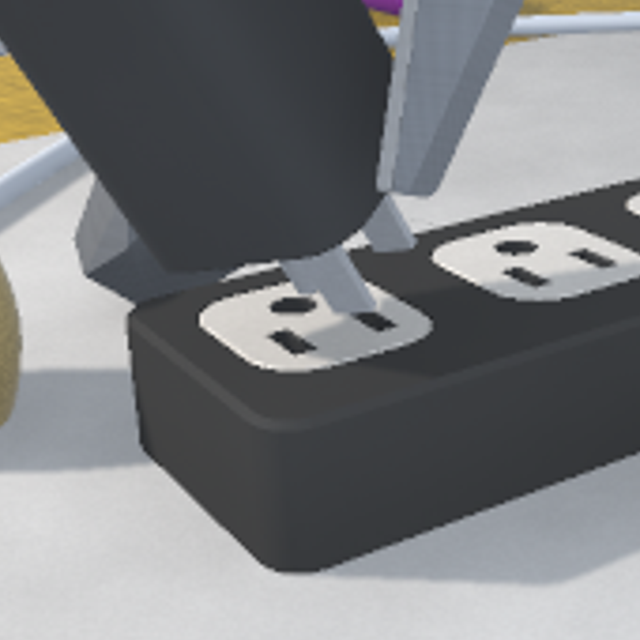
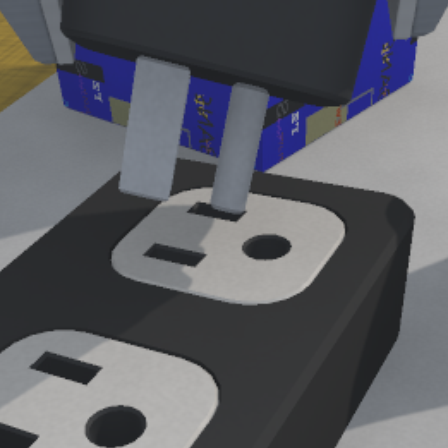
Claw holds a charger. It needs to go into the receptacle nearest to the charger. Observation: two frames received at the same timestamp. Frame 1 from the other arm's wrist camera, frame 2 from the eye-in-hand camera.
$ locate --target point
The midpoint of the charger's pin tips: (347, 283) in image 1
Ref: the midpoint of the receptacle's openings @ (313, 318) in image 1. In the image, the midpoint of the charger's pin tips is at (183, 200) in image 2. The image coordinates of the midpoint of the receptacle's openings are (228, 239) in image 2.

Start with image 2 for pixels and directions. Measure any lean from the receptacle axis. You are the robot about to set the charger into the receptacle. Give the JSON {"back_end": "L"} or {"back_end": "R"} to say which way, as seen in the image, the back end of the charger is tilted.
{"back_end": "R"}

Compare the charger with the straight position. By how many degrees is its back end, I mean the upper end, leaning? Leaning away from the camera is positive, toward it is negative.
+22°

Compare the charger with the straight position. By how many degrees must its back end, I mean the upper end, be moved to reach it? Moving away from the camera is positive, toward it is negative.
-22°

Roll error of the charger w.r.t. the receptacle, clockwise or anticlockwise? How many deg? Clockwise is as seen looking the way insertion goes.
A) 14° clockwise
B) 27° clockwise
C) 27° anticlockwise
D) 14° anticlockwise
C

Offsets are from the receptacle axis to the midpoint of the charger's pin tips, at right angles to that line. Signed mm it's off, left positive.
5.7 mm
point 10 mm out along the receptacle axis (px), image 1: (309, 250)
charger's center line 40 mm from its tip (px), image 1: (192, 32)
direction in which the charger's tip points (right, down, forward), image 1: [0.44, 0.73, 0.52]
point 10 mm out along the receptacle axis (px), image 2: (224, 168)
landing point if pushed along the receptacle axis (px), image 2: (188, 243)
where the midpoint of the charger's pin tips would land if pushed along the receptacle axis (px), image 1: (349, 324)

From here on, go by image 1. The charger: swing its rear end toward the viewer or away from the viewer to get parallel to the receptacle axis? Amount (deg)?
away, 10°
